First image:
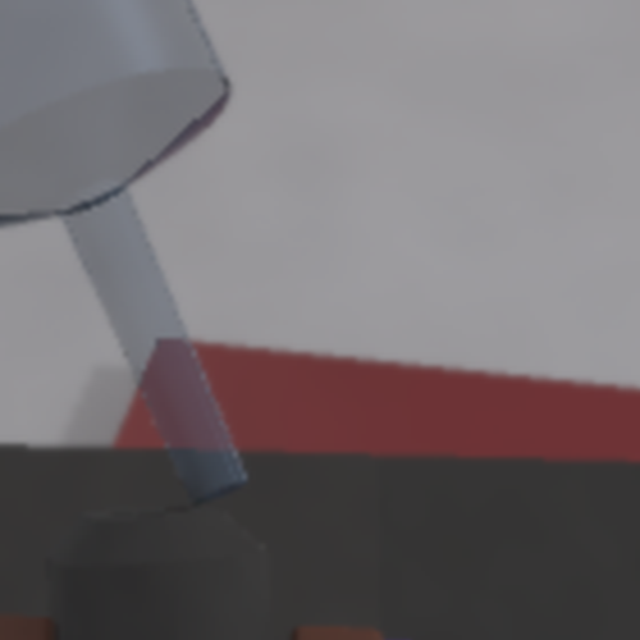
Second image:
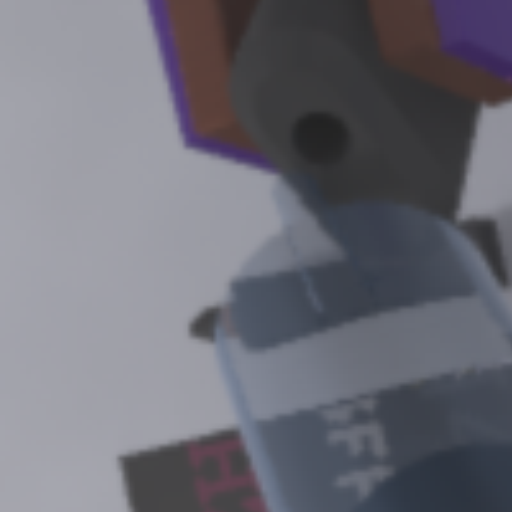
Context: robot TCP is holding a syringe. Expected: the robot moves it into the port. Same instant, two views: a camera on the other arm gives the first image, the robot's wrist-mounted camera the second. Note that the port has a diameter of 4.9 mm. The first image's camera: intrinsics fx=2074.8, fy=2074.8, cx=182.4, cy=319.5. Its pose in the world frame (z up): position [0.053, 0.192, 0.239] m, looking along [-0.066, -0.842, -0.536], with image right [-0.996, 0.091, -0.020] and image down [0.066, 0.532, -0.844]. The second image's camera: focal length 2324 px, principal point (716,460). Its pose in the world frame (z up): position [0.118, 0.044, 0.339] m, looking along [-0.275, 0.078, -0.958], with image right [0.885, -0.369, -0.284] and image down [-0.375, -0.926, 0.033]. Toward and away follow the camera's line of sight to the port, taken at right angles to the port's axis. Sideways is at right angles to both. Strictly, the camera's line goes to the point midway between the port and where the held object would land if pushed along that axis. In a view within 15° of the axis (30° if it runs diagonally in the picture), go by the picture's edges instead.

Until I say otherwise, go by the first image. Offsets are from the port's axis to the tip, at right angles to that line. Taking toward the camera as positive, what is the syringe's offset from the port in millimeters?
-3.0 mm

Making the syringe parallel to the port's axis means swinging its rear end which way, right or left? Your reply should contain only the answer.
Right

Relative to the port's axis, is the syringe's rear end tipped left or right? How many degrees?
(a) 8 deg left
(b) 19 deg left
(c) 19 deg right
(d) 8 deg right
b

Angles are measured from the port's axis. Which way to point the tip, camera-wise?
Away from the camera.

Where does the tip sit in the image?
(220,493)

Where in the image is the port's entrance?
(152,512)

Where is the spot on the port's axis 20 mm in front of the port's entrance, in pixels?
(129,176)

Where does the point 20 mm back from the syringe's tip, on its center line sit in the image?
(93,200)

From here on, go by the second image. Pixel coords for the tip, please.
(294,190)

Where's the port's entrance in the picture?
(321,138)

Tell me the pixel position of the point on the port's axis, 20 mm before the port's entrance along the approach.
(280,260)

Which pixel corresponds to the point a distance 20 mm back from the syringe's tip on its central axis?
(349,309)

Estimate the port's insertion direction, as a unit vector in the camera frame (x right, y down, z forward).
[0.01, -0.57, 0.82]

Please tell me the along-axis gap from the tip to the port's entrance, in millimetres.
0.8 mm

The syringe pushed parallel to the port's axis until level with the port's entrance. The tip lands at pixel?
(295,186)

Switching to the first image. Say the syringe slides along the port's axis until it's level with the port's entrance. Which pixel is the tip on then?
(221,506)

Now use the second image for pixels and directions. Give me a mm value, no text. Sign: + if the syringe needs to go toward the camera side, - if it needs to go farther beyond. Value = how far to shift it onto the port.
5.0
